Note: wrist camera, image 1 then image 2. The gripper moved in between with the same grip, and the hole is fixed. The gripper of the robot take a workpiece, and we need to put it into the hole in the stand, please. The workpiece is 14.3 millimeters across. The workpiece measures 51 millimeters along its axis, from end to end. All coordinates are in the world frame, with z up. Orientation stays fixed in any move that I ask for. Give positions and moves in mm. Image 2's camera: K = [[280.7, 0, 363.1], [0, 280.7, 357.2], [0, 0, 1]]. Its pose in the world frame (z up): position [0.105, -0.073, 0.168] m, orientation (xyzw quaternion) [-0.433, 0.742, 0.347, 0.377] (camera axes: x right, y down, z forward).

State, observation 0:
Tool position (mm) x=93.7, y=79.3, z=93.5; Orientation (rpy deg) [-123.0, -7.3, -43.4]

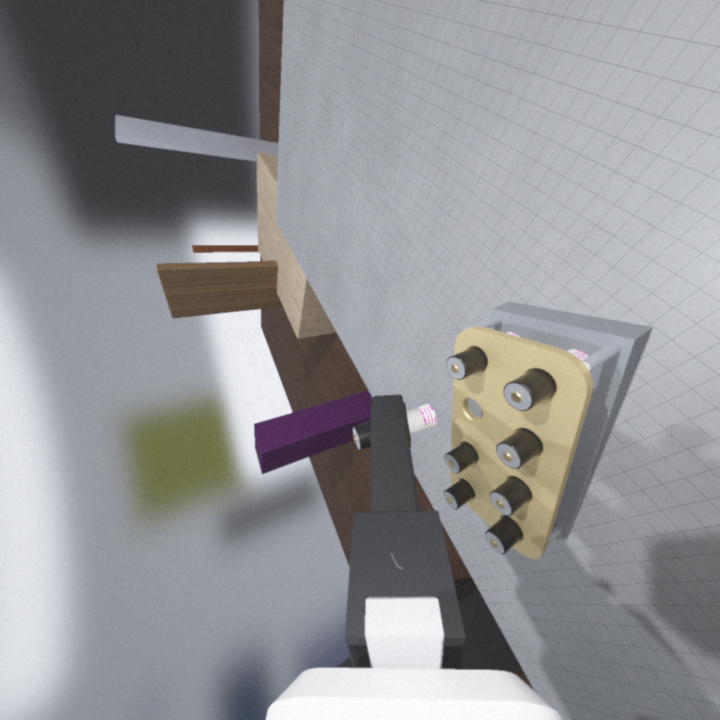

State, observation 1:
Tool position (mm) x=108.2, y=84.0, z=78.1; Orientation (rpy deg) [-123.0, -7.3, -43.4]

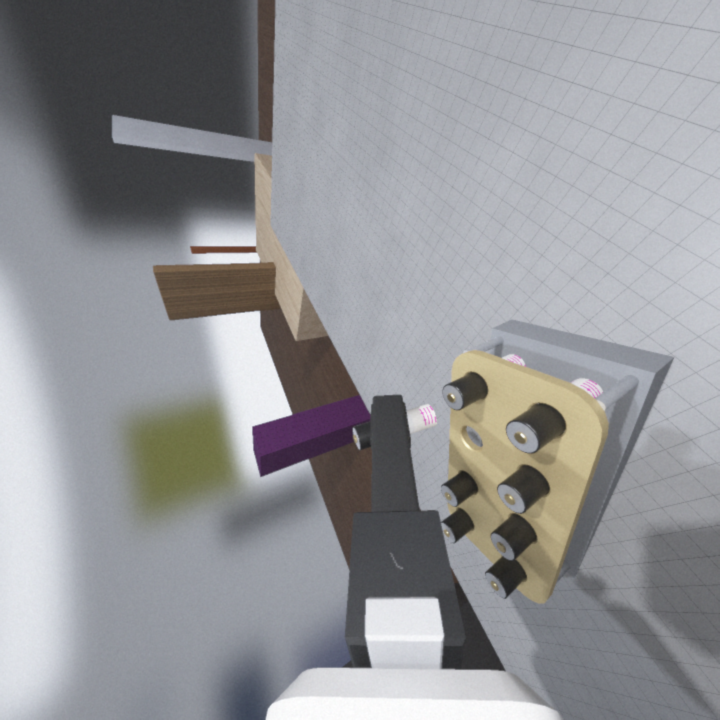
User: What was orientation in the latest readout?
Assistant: [-123.0, -7.3, -43.4]

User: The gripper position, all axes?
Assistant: x=108.2, y=84.0, z=78.1

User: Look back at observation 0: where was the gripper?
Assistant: x=93.7, y=79.3, z=93.5

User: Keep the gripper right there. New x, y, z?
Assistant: x=108.2, y=84.0, z=78.1
